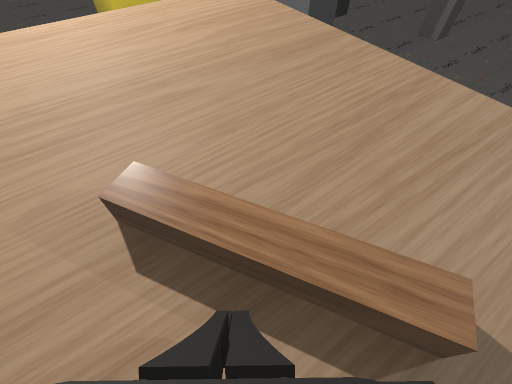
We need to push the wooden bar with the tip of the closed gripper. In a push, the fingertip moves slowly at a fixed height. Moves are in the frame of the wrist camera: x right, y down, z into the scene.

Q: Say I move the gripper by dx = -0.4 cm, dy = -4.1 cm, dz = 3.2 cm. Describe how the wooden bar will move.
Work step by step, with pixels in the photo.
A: The push goes from [232, 319] to [230, 219].
In the photo, it goes mostly up.
The center of mass is at [264, 244].
The push's line passes left of the center of mass.
Pushing up, left of the center of mass, turns it clockwise.
Answer: It slides, and turns clockwise by about 15° (seen from above).

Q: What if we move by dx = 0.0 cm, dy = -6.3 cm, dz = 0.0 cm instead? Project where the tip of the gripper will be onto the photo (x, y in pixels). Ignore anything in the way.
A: [232, 179]

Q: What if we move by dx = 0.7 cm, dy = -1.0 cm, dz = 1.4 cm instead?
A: [248, 286]

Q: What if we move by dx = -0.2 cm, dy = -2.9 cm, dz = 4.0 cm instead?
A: [235, 239]

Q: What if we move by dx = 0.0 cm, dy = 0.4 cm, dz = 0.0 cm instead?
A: [232, 327]

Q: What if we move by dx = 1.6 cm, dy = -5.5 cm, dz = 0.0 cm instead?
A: [267, 196]

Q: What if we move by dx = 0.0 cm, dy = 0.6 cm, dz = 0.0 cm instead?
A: [232, 333]

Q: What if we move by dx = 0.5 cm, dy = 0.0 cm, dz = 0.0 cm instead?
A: [244, 319]
